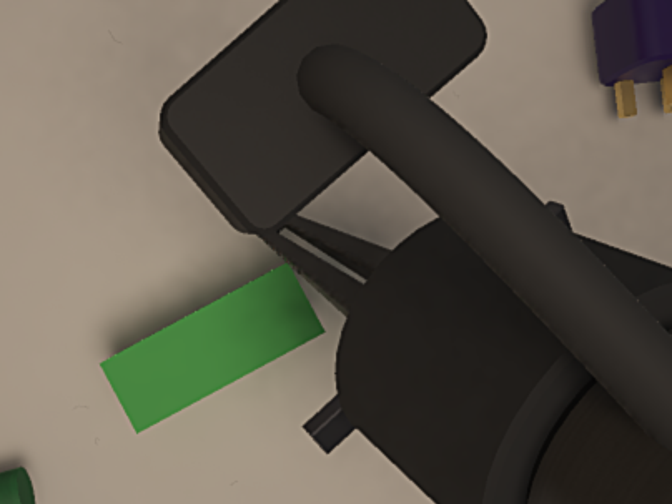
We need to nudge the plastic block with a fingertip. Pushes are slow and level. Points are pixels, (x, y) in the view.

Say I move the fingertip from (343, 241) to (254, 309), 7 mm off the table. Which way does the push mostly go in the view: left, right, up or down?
left

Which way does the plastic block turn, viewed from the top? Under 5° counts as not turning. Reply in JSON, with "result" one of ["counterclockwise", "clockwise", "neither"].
{"result": "neither"}
